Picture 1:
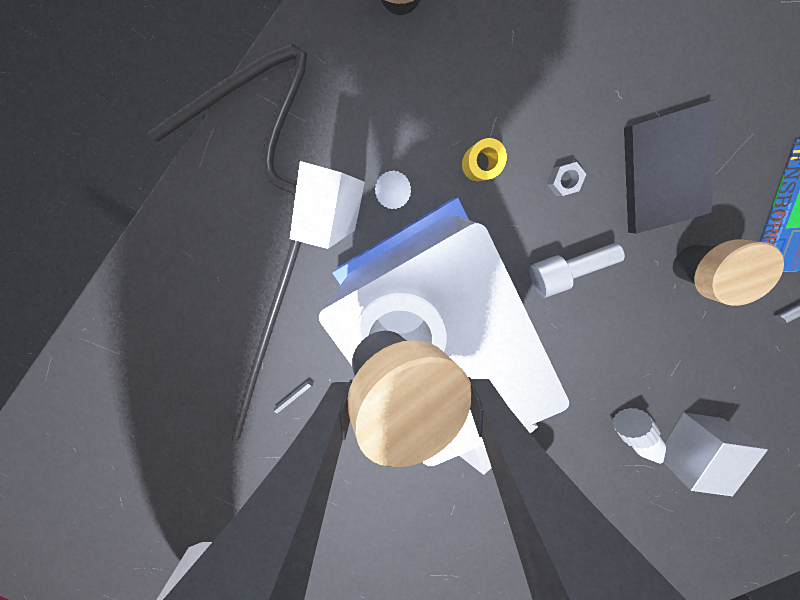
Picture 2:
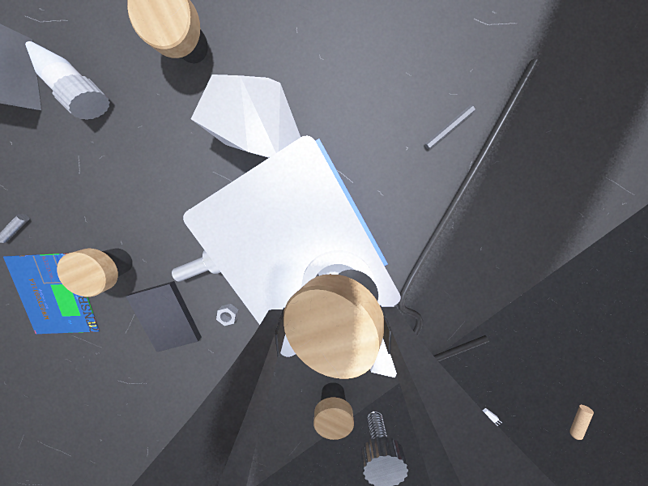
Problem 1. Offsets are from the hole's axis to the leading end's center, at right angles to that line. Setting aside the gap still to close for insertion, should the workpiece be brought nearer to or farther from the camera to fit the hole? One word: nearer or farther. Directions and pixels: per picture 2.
farther

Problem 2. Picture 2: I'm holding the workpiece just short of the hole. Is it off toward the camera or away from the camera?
It's off toward the camera.

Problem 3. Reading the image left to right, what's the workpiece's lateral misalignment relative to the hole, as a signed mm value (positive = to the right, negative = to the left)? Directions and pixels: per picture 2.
+7.4 mm

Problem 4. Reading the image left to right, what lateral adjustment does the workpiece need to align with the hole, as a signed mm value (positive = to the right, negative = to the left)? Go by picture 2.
-7.4 mm

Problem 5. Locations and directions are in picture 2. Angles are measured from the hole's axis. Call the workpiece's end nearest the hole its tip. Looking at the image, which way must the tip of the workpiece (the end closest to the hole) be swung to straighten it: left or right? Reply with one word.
left

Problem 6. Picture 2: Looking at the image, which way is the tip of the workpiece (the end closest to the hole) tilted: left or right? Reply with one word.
right

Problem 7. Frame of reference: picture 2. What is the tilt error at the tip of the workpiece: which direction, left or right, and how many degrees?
Right, 22°
